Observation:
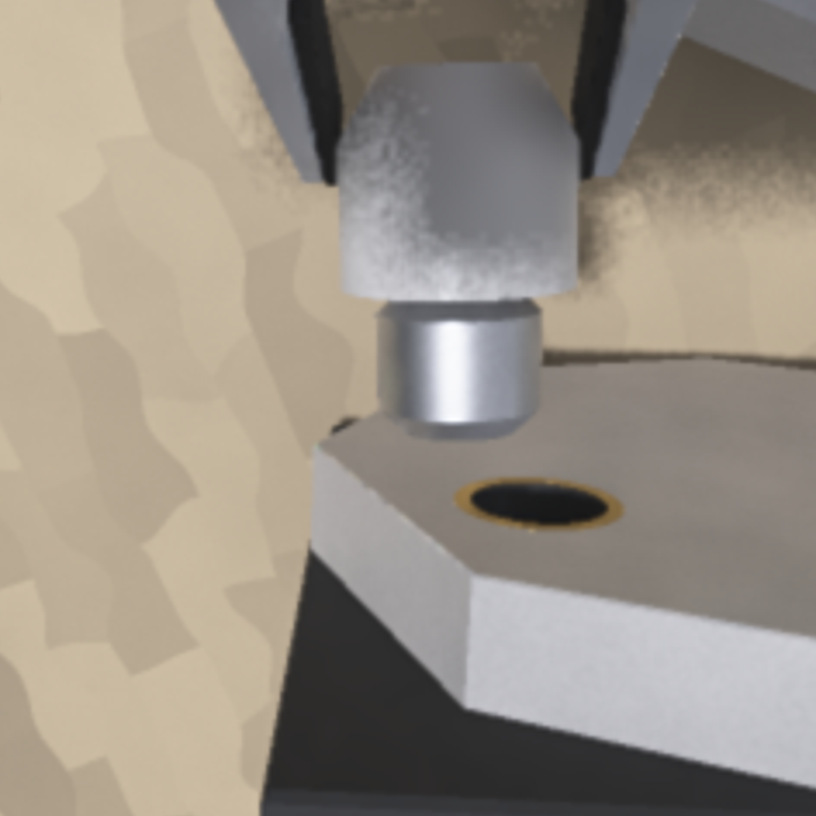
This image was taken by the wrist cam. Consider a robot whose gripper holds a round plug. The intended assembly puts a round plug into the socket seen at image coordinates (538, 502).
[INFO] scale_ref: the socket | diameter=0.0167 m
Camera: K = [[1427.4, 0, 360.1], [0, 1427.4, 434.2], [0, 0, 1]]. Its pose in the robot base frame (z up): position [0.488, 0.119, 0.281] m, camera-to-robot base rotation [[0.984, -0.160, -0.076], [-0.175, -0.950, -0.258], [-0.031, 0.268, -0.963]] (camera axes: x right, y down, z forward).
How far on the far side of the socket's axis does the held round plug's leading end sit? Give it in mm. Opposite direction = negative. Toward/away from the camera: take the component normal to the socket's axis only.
-29.2

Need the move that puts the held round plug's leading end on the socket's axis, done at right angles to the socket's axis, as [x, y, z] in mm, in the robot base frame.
[11.1, -2.4, -28.3]

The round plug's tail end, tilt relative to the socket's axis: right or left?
Left

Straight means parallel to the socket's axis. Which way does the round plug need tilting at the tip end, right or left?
Left

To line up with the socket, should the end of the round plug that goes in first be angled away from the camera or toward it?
away

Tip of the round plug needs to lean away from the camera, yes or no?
Yes

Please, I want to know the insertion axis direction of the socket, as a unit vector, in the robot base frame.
[-0.21, -0.98, 0.00]

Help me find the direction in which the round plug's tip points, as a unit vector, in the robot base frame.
[-0.15, -0.99, 0.05]

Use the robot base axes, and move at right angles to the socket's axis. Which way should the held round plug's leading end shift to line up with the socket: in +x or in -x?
+x
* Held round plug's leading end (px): (459, 429)
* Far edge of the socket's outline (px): (538, 482)
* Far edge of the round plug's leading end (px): (462, 417)
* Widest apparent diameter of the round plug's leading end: 113 px
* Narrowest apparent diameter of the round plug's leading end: 24 px
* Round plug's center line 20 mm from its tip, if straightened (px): (470, 224)
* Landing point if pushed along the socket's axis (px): (451, 585)
